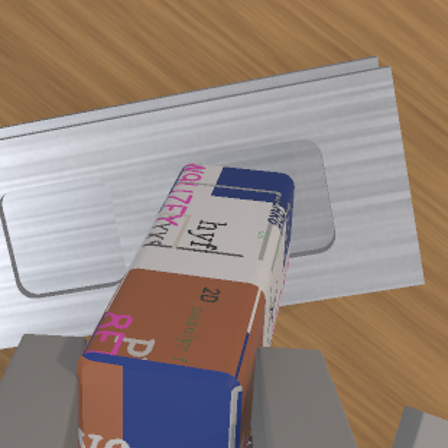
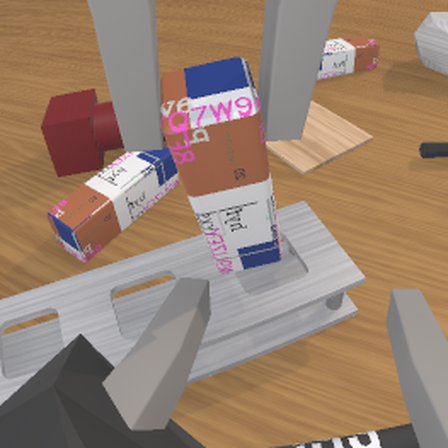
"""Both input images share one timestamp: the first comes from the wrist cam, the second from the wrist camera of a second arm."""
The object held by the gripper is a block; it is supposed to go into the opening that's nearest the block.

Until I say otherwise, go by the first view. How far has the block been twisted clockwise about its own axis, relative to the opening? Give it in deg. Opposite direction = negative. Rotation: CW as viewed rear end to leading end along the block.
14
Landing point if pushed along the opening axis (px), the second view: [247, 264]
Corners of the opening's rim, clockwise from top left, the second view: [222, 250], [281, 229], [312, 273], [248, 298]

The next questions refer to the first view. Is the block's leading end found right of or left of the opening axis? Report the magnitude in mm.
Left, 5.4 mm

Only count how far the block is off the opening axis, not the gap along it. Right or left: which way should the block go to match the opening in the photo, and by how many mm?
Right, 5.4 mm

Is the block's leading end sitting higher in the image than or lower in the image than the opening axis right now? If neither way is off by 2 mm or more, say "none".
none
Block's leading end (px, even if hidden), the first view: [235, 217]
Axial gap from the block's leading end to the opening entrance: 9.8 mm

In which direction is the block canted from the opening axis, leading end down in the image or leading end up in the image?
Up
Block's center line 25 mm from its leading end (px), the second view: [230, 184]
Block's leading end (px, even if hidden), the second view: [246, 241]
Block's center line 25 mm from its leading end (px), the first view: [205, 300]
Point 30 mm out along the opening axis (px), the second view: [264, 180]
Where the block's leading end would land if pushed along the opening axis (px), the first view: [236, 202]
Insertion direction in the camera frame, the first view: [0.11, -0.20, 0.97]

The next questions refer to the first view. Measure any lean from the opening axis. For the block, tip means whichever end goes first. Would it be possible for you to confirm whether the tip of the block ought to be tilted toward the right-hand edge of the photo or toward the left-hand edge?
It ought to be tilted toward the left-hand edge.
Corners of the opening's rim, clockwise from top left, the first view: [199, 157], [318, 135], [338, 250], [221, 269]
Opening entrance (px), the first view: [269, 203]
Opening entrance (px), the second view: [266, 261]

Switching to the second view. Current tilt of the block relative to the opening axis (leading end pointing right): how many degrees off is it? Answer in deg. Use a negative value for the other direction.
6

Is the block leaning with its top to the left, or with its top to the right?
Top to the left
